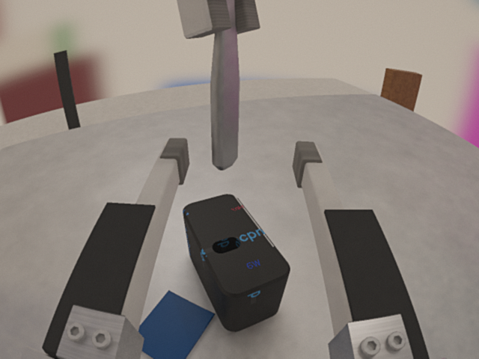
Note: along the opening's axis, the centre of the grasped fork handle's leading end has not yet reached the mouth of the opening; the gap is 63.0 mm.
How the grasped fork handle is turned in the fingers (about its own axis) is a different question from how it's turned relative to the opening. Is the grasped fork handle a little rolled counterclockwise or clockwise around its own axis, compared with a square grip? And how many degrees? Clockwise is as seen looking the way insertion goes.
5 degrees clockwise
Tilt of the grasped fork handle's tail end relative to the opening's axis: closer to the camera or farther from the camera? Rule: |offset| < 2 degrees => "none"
none
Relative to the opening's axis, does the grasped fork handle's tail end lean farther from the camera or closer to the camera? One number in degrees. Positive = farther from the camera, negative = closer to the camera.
0
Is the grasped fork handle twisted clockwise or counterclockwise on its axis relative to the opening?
Counterclockwise
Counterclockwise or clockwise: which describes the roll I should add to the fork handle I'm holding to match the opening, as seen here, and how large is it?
Clockwise, 23°.
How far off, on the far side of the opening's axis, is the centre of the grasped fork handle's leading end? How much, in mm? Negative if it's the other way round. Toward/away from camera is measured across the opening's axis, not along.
-2
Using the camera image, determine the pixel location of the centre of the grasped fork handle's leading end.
[225, 166]
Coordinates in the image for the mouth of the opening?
[226, 245]
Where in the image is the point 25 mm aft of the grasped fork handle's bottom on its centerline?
[225, 121]
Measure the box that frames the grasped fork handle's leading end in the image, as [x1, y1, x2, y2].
[217, 162, 232, 170]
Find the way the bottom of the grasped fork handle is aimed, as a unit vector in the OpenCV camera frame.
[-0.03, 0.83, 0.56]
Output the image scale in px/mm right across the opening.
1.5
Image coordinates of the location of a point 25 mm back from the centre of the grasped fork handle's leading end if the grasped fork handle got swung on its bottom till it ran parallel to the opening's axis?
[225, 121]
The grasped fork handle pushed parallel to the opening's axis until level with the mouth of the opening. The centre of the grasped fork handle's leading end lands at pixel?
[225, 247]
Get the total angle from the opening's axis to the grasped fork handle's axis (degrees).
0
